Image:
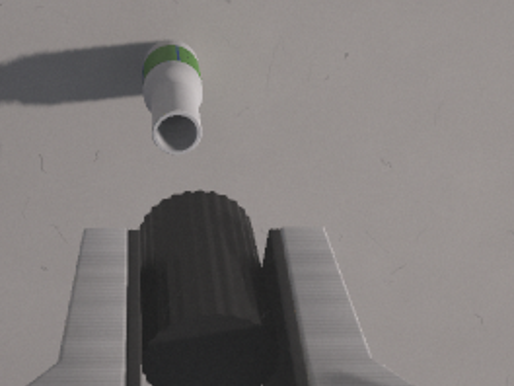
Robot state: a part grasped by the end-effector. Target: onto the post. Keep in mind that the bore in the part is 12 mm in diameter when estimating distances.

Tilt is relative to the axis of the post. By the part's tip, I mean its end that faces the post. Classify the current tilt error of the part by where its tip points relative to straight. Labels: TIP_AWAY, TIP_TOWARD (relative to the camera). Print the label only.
TIP_TOWARD

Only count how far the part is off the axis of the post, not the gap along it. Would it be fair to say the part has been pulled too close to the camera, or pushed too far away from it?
pulled

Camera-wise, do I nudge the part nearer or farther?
farther

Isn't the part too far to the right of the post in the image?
Yes
